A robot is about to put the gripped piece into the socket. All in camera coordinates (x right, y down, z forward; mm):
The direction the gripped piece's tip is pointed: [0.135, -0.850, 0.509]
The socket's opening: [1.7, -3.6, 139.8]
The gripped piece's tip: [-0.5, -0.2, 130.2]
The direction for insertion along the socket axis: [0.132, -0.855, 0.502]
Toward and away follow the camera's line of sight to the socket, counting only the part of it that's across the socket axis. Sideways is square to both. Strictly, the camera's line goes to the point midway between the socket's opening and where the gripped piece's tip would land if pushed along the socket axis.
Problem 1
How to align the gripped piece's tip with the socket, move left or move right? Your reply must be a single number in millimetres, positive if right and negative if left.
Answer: 1.6
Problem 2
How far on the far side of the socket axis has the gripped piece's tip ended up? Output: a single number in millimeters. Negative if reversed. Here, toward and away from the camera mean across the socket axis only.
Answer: -6.5
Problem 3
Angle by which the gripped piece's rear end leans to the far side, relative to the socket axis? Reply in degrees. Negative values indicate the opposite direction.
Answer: 0
